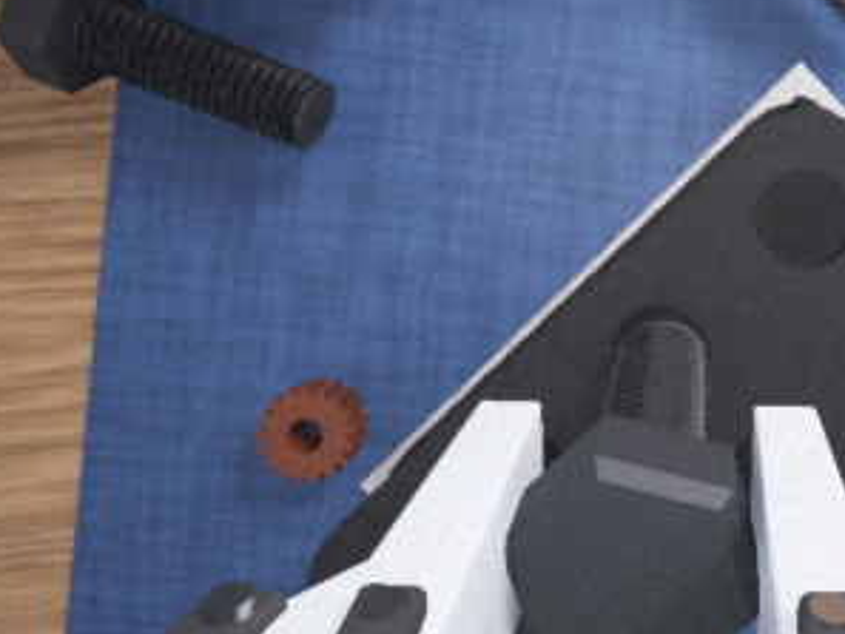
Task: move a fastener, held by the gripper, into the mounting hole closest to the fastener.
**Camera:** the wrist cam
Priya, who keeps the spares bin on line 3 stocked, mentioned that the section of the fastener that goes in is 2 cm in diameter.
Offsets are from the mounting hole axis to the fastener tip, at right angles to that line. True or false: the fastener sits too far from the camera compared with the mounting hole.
True

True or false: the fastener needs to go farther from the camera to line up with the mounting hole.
False

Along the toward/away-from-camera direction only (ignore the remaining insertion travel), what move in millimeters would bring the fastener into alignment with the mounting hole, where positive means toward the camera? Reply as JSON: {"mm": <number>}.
{"mm": 1}

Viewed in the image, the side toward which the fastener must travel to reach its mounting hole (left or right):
Left

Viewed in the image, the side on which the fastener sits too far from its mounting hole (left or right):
Right

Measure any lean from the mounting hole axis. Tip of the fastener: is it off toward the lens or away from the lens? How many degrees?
Toward the lens, 3°

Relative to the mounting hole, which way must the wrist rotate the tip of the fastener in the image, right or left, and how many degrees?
Right, 4 degrees
